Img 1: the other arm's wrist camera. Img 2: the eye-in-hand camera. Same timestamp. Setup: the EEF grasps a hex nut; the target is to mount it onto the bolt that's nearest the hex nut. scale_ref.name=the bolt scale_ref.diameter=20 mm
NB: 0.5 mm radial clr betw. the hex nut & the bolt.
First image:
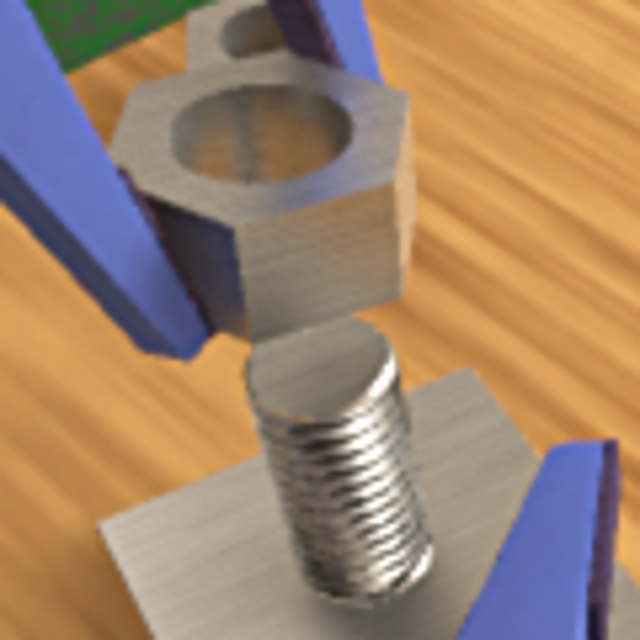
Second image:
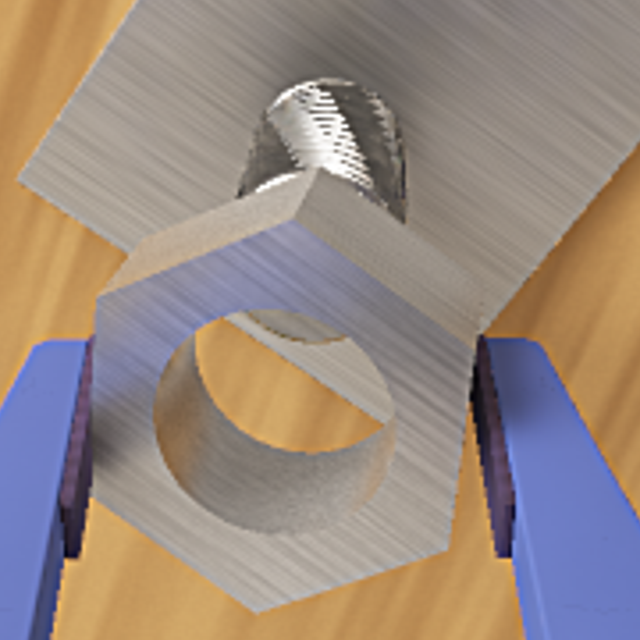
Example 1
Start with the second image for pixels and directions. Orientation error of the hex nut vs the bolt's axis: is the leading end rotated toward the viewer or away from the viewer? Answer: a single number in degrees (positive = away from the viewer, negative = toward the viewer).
1
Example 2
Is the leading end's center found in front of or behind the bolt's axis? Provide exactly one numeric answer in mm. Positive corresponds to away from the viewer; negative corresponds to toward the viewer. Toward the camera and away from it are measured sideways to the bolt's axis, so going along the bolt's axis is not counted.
2
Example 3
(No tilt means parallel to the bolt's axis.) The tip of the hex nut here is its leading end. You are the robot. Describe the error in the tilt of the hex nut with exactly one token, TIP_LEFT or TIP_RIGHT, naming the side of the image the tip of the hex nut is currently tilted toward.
TIP_RIGHT
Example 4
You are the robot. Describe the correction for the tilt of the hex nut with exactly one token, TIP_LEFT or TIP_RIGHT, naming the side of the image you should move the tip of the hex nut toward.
TIP_LEFT
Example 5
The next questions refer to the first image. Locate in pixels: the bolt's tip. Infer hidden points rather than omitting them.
[318, 362]
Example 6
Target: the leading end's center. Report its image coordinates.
[276, 249]
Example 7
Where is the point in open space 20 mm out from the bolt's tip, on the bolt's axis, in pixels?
[290, 246]
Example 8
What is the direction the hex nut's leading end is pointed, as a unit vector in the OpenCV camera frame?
[-0.07, 0.75, 0.66]
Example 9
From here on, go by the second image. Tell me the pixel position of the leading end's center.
[303, 351]
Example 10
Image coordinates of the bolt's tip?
[314, 261]
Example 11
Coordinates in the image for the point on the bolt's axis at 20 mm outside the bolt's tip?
[303, 334]
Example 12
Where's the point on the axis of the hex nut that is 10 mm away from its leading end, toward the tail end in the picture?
[286, 392]
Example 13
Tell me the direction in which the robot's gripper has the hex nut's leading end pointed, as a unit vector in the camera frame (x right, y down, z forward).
[0.16, -0.33, 0.93]
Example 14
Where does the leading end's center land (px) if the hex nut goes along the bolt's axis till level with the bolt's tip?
[313, 281]
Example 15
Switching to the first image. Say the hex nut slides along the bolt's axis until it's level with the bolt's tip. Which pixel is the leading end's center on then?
[303, 356]
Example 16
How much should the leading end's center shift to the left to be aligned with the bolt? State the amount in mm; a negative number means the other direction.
-2
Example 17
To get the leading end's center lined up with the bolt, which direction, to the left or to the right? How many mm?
2 mm right
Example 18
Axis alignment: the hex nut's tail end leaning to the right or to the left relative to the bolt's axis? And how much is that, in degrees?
5° right
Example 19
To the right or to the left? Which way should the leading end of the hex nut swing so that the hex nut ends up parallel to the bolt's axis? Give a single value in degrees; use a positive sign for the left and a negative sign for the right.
-5
